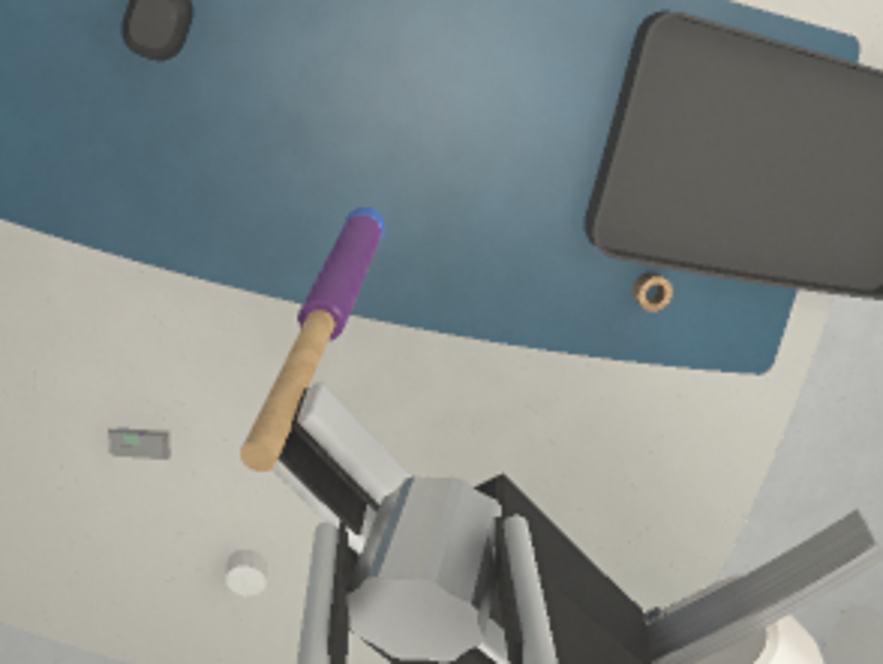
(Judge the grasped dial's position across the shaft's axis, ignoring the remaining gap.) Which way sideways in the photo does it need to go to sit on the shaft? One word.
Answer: left
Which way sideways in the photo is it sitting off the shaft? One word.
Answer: right
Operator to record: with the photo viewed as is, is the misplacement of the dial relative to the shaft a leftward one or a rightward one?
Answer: Rightward
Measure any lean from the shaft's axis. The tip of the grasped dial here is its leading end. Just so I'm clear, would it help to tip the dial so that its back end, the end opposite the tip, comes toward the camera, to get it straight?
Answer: Yes
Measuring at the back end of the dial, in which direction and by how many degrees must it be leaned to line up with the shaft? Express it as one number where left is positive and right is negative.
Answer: -5.4°
